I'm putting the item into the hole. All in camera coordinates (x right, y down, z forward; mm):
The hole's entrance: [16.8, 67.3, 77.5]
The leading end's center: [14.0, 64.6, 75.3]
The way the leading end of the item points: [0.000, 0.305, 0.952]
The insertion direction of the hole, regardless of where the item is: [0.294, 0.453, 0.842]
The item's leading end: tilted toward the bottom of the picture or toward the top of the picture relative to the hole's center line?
Up
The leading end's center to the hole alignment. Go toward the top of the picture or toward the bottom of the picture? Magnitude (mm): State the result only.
Down, 1 mm
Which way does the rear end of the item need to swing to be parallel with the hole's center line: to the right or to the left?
Left
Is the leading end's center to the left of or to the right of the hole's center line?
Left
